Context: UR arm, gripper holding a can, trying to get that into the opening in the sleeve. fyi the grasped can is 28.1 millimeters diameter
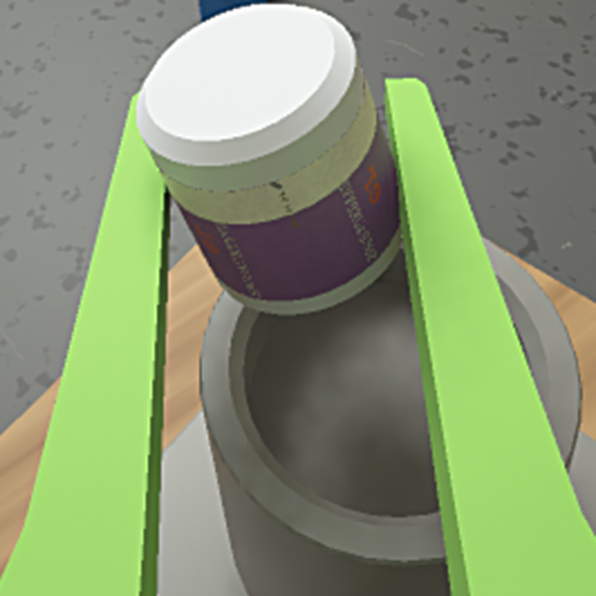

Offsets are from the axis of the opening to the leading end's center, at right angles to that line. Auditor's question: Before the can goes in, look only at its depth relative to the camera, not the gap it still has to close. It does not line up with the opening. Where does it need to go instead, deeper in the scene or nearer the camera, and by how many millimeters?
Nearer the camera, 12.2 mm

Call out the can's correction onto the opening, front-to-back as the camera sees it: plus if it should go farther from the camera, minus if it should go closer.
-12.2 mm

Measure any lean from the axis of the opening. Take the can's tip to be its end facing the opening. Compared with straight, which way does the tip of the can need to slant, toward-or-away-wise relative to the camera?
Away from the camera

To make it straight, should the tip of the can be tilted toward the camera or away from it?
The tip should be tilted 5° away from the camera.

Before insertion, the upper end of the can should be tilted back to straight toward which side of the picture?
Right

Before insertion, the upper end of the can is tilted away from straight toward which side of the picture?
Left

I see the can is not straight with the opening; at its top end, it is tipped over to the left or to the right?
It is tipped to the left.

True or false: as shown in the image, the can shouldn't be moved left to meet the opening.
True
